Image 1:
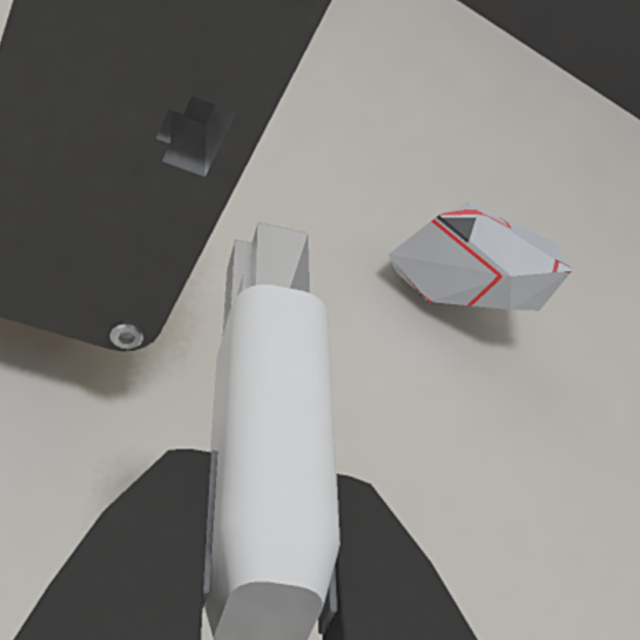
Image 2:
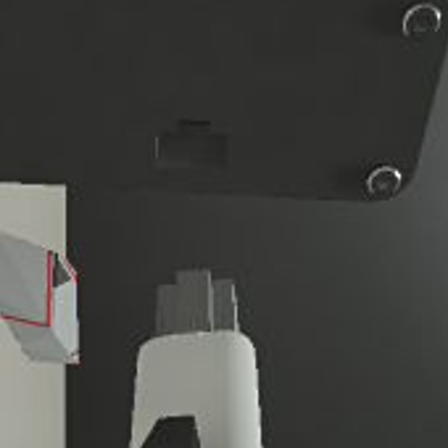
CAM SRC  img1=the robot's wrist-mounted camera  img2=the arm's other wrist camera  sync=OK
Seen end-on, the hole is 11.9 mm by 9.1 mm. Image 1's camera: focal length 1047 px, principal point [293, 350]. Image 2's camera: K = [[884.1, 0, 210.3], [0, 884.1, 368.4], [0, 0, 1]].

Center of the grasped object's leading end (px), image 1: [272, 261]
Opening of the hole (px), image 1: [198, 137]
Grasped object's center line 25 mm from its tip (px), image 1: [270, 395]
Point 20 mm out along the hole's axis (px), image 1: [196, 217]
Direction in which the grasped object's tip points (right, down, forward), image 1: [-0.01, -0.67, 0.74]
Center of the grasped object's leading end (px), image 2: [197, 298]
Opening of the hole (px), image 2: [192, 150]
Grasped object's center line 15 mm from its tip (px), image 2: [197, 361]
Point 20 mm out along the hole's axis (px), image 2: [190, 219]
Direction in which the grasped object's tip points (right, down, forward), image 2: [-0.01, -0.67, 0.74]
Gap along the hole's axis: 26.3 mm
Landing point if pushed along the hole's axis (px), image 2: [198, 201]
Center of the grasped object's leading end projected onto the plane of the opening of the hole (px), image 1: [265, 152]
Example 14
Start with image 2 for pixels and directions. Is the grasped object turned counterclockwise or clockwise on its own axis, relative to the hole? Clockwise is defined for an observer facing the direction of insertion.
Counterclockwise
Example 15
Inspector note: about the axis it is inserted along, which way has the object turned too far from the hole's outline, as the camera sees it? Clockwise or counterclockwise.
counterclockwise
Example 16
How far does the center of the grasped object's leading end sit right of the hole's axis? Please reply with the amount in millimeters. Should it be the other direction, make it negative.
1.3
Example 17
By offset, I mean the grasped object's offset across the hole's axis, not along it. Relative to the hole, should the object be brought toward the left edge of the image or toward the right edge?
It should be brought toward the left edge.
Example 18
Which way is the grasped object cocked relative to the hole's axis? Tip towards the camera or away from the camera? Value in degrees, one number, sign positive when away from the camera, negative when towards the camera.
3
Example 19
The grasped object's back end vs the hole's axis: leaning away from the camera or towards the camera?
Towards
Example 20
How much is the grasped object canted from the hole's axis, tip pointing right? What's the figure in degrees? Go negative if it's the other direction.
0
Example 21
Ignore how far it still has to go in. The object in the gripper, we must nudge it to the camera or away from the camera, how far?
To the camera, 10.2 mm.
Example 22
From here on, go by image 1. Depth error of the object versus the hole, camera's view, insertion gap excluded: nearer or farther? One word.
farther
